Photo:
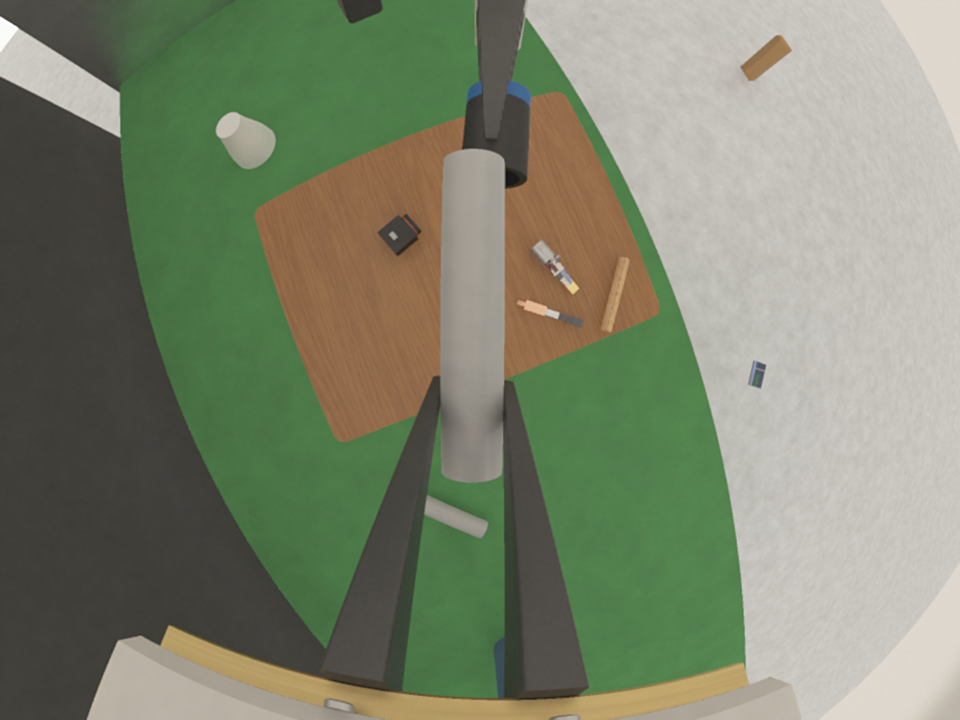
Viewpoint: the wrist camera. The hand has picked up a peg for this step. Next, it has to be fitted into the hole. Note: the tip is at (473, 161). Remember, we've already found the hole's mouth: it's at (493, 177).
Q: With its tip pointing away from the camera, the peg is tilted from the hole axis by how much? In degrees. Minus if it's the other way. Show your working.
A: If it were straight, the peg would be seen about 66° from end-on
It's seen about 66° from end-on
Its back end leans 66 - 66 = 0°
=> 0

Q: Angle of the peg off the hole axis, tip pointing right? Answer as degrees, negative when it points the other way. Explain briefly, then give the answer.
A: Tip at (473, 161)
50 mm back along its center line: (472, 305)
If it were straight, that would be at (462, 305)
The difference has a component of 9.7 px right
At about 3.08 px/mm, that's 9.7 / 3.08 = 3.1 mm
Its back end leans asin(3.1 / 50) = 4° that way, so its tip points left
=> -4

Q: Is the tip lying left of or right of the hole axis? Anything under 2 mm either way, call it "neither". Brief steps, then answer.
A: Tip at (473, 161), hole at (493, 177)
Gap along the axis ≈ 4.6 mm
Pushed straight in, it lands at (474, 150)
Its miss has a component of 20.5 px left
Scale that way ≈ 2.67 px/mm
Offset = 20.5 / 2.67 = 7.7 mm
=> left

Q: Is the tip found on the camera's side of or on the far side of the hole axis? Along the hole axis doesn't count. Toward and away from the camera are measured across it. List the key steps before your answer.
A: Tip at (473, 161), hole at (493, 177)
Gap along the axis ≈ 4.6 mm
Pushed straight in, it lands at (474, 150)
Its miss has a component of 26.2 px towards the camera
Scale that way ≈ 1.02 px/mm
Offset = 26.2 / 1.02 = 25.7 mm
=> camera's side

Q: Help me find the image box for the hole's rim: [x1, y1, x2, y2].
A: [467, 167, 519, 186]

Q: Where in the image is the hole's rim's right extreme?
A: (519, 180)

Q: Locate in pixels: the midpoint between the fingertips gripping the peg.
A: (473, 382)

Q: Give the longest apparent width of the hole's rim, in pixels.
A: 53

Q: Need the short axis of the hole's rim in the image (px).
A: 19

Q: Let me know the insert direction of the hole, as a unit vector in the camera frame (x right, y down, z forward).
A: [0.07, -0.99, -0.09]

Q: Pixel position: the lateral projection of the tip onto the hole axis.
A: (492, 188)

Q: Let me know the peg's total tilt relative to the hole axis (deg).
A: 4
